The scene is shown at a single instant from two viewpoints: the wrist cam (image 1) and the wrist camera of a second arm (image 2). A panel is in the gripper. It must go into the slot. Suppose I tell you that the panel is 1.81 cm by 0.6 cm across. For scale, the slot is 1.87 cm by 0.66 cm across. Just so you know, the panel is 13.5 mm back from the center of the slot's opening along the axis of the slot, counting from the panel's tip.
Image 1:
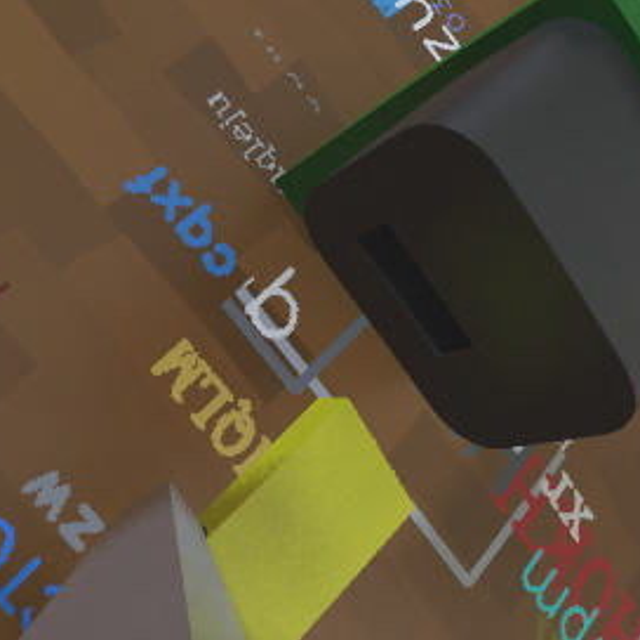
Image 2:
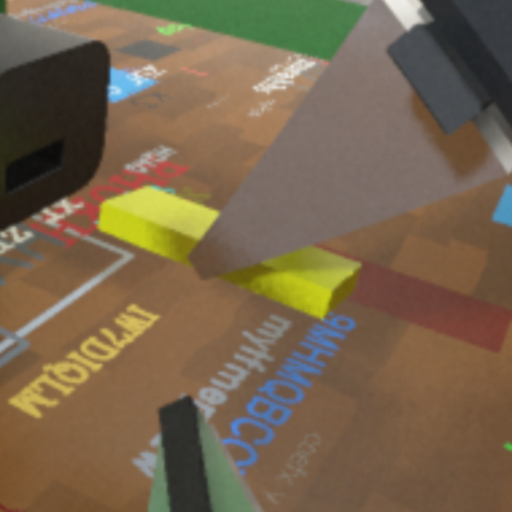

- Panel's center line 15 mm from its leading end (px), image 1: [293, 532]
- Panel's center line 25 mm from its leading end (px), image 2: [225, 246]
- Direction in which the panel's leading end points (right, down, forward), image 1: [0.66, -0.64, 0.39]
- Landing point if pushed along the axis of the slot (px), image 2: [72, 186]
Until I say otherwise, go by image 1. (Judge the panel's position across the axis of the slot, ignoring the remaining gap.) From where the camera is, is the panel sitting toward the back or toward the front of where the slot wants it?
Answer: back
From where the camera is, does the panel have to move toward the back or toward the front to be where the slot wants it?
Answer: front
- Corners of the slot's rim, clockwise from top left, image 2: [6, 164], [64, 138], [63, 166], [5, 194]
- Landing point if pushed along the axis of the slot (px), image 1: [427, 388]
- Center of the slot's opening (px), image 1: [413, 291]
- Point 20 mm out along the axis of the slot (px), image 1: [312, 390]
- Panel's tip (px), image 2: [123, 206]
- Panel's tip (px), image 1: [368, 452]
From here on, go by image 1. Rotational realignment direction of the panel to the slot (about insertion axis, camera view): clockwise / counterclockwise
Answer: counterclockwise
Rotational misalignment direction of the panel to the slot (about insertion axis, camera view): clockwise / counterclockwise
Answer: clockwise
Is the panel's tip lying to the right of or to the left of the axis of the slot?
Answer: Right
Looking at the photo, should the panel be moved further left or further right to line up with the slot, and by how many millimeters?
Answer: Further left, 9.9 mm
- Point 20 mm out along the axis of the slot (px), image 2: [116, 196]
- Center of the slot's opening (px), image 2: [36, 165]
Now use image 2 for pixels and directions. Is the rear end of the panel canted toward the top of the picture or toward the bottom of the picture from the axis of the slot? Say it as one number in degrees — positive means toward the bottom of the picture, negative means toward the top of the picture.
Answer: 0
